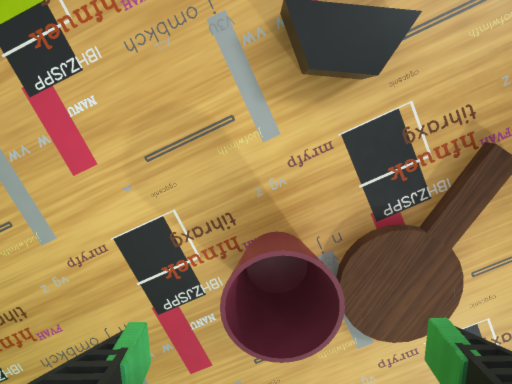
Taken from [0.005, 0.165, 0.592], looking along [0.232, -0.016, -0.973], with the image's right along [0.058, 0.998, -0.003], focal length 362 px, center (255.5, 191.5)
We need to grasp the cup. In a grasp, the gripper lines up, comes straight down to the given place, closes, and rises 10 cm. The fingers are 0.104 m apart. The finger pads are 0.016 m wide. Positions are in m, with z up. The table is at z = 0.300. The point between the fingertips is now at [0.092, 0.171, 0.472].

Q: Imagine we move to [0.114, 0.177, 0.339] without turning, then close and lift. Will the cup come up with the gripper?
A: Yes

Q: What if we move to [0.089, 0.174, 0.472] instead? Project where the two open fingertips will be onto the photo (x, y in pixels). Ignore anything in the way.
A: [157, 336] and [434, 333]
